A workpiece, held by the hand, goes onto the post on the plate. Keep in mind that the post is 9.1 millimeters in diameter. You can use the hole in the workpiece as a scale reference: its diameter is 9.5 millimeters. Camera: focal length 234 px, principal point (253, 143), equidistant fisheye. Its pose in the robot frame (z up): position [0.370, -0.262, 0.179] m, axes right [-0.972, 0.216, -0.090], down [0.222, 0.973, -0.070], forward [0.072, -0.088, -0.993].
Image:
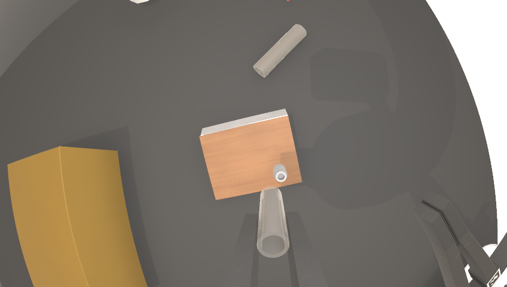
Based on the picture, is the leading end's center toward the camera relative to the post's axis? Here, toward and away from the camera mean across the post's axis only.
No
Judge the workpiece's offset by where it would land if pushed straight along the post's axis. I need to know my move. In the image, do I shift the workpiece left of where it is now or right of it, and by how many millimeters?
Right of it, 7.9 mm
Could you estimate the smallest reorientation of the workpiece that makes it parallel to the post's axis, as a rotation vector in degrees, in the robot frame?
[4, -1, 0]
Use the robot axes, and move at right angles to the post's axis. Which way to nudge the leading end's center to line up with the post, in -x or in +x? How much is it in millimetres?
-x, 8.4 mm
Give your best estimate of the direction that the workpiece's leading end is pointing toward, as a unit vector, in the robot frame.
[-0.02, -0.23, -0.97]
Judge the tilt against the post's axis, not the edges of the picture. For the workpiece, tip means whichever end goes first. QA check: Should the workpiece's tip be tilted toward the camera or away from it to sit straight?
The tip should be tilted 3.9° away from the camera.
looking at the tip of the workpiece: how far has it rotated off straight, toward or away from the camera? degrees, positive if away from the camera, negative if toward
-3.9°
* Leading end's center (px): (271, 195)
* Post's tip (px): (281, 176)
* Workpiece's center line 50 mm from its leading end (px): (273, 241)
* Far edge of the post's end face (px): (281, 181)
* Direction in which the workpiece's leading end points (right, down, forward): [0.05, -0.16, 0.99]
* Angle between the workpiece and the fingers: 0.0°
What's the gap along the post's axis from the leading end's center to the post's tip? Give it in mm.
Can't tell exactly when looking along the axis: roughly 6 to 22 mm. A side view would settle it.
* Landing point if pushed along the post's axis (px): (270, 190)
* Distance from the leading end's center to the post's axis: 11.1 mm
